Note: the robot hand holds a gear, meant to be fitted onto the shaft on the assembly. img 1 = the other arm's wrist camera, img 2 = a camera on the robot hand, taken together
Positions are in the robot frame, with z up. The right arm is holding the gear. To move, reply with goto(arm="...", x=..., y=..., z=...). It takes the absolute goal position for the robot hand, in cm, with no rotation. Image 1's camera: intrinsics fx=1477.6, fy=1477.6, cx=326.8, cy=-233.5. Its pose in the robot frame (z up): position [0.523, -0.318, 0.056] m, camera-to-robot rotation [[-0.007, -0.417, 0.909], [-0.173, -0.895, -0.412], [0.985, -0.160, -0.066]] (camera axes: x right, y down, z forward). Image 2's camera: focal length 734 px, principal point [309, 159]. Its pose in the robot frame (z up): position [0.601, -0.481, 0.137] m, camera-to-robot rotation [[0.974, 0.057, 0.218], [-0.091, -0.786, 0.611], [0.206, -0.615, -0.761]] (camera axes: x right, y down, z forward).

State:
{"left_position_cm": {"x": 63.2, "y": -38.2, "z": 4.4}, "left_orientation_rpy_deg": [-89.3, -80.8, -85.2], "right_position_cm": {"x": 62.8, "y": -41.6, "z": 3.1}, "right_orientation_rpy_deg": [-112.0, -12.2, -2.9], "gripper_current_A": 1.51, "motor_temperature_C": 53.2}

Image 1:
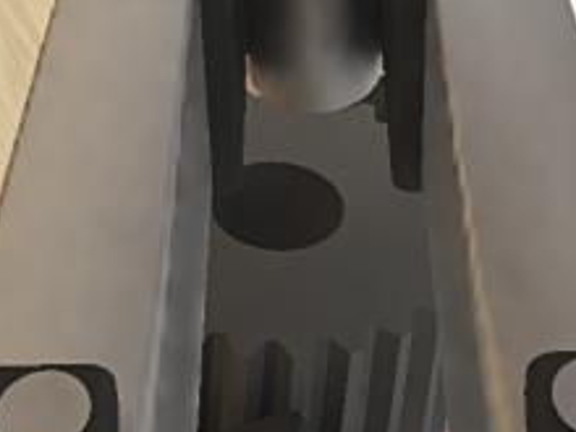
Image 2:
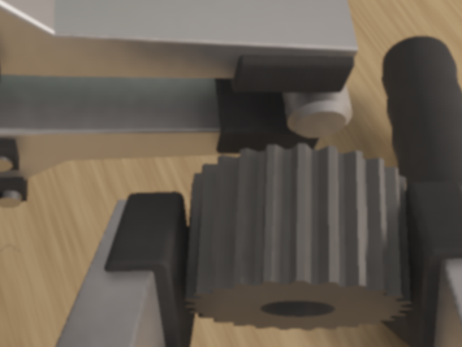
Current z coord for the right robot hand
3.1 cm
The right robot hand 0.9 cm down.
goto(arm="right", x=62.8, y=-41.6, z=2.2)
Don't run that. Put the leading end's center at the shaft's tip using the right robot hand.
goto(arm="right", x=63.2, y=-40.6, z=3.6)
